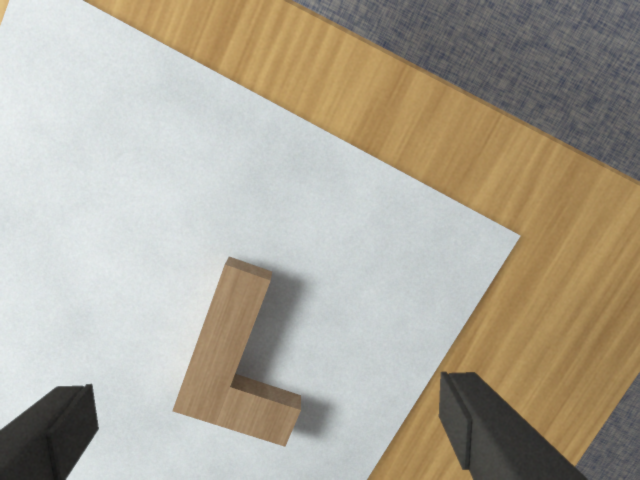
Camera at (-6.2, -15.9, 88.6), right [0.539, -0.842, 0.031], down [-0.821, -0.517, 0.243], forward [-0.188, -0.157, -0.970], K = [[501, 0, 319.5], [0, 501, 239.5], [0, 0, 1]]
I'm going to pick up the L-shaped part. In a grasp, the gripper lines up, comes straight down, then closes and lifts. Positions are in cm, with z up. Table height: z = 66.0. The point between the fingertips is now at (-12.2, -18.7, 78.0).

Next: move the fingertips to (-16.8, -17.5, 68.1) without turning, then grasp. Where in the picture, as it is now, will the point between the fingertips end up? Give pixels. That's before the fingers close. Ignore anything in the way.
(206, 342)

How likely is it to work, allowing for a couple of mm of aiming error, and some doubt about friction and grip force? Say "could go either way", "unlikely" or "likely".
unlikely

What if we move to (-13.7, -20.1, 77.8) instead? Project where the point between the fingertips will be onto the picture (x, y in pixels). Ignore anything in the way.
(288, 467)

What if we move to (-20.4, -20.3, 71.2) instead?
(210, 479)

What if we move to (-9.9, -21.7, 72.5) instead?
(389, 300)

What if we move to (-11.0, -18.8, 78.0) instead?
(300, 361)

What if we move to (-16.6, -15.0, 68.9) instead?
(154, 319)

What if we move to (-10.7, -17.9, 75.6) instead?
(279, 295)

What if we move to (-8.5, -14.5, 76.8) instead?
(200, 167)
